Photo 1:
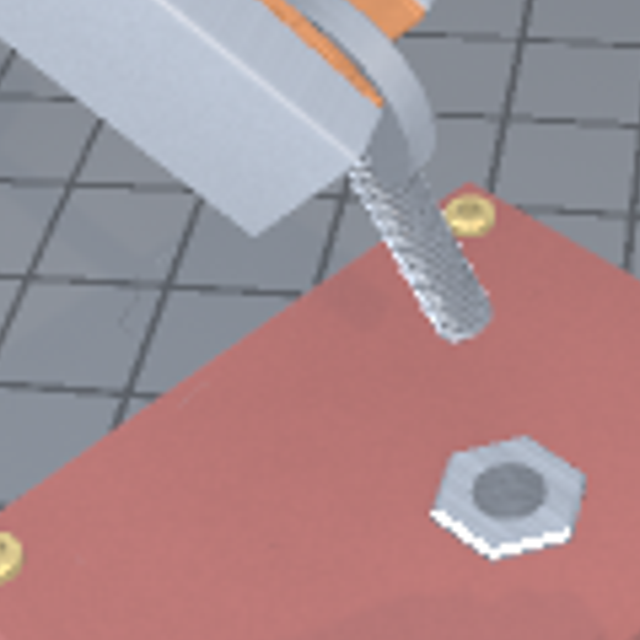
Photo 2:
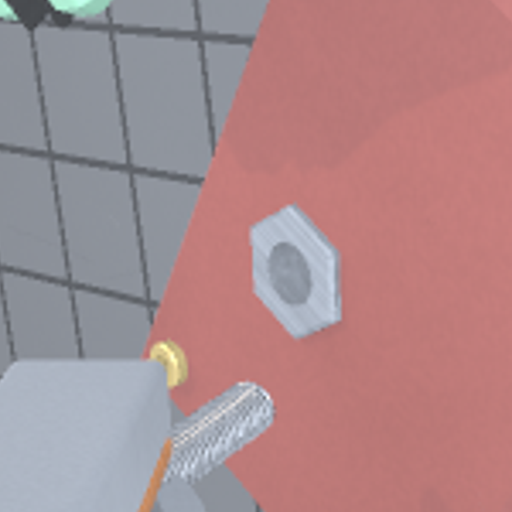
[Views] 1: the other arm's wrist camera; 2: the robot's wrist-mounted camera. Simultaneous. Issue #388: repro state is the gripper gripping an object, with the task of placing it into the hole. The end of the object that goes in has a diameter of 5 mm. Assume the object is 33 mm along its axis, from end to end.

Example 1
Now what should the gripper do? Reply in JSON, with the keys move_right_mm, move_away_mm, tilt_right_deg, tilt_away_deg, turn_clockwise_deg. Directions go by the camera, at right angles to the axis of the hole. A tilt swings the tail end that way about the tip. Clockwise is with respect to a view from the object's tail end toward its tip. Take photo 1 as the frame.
{"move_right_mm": 2.9, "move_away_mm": -9.8, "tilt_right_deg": 20, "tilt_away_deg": -4, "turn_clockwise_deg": 0}
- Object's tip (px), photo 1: (465, 321)
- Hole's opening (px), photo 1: (509, 491)
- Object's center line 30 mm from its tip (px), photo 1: (300, 21)
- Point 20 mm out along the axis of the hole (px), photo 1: (503, 308)
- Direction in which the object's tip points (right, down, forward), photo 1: [0.39, 0.68, 0.62]
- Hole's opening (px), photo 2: (289, 274)
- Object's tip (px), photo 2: (251, 406)
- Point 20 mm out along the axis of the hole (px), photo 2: (110, 330)
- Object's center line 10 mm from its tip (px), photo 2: (193, 447)
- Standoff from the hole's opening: 9.6 mm
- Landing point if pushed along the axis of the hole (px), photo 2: (332, 377)
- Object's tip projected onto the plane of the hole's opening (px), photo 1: (470, 404)
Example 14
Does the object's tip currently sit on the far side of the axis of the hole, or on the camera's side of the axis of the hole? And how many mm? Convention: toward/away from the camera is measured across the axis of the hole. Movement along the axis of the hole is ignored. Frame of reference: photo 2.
Camera's side, 0.9 mm
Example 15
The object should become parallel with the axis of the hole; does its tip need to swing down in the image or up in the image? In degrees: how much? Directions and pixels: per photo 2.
Down, 8°
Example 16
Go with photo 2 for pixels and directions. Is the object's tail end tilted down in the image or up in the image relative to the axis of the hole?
Down
